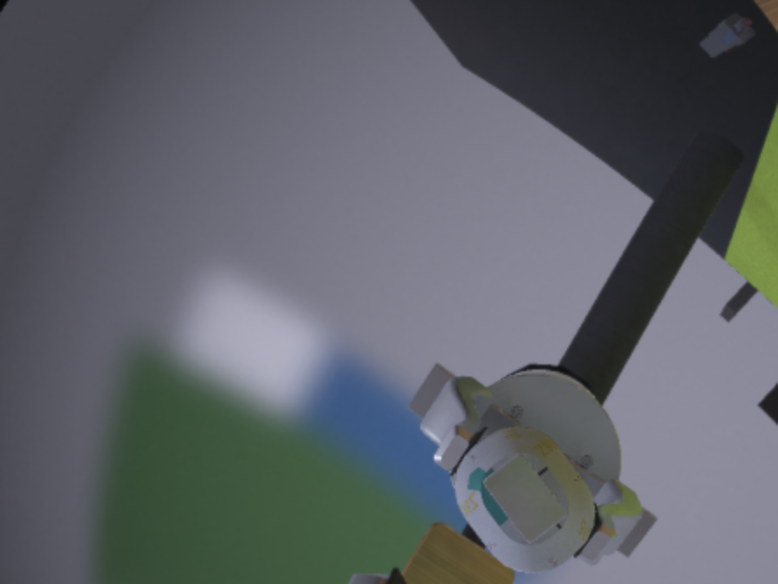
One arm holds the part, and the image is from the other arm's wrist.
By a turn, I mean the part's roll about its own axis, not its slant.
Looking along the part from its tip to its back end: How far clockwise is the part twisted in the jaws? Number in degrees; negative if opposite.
+19
